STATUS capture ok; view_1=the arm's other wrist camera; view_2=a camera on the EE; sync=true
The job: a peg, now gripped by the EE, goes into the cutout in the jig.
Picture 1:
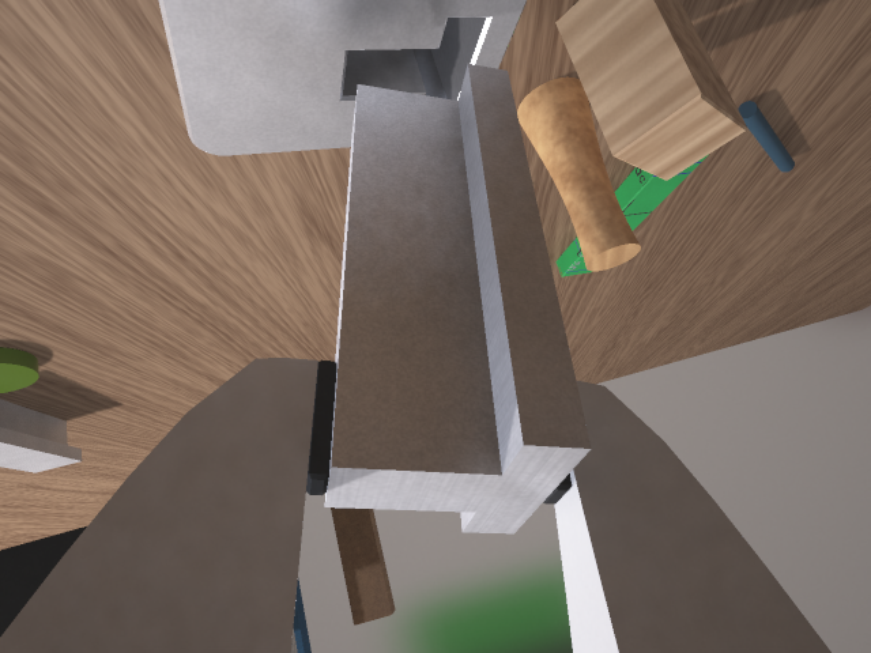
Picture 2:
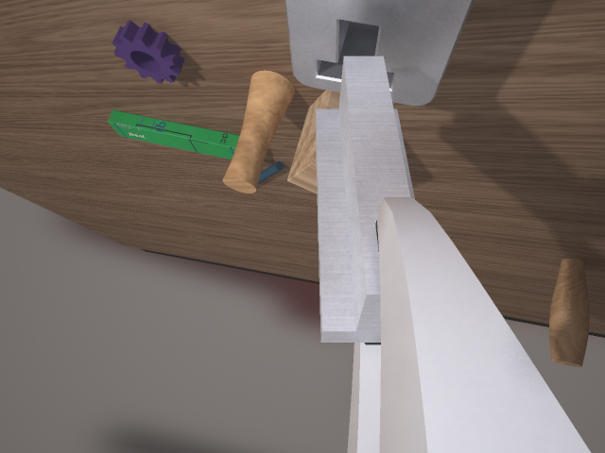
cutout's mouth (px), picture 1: [409, 74]
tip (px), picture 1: [422, 122]
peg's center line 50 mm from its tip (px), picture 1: [432, 322]
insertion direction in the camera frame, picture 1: [-0.26, -0.91, 0.32]
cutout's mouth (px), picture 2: [355, 56]
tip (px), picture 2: [358, 94]
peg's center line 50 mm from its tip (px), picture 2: [374, 222]
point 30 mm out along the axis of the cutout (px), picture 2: [335, 132]
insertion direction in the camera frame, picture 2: [0.25, -0.92, 0.30]
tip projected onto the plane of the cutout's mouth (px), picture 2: [368, 53]
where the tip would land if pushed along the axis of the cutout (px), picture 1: [402, 59]
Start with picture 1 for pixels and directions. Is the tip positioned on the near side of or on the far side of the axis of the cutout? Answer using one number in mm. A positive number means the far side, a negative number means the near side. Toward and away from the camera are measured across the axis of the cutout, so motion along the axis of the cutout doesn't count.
-4.8
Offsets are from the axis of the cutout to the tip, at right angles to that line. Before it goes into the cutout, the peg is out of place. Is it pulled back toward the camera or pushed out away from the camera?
Pulled back
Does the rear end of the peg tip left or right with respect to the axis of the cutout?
left
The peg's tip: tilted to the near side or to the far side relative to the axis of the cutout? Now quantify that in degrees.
far side, 20°
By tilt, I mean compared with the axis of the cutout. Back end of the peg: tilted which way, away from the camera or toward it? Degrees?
Toward the camera, 20°
